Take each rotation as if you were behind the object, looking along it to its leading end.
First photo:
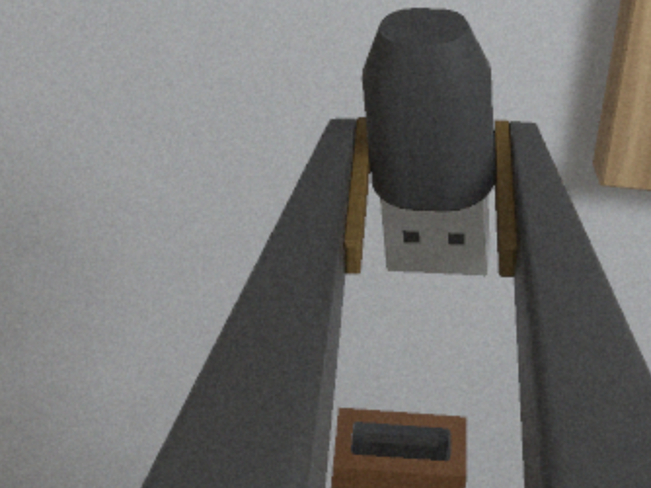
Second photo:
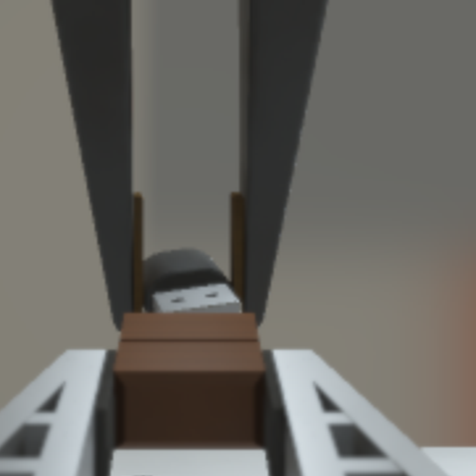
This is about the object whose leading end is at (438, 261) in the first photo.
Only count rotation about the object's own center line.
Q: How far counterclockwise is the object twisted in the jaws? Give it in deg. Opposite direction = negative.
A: -7
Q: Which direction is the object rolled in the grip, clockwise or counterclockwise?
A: clockwise
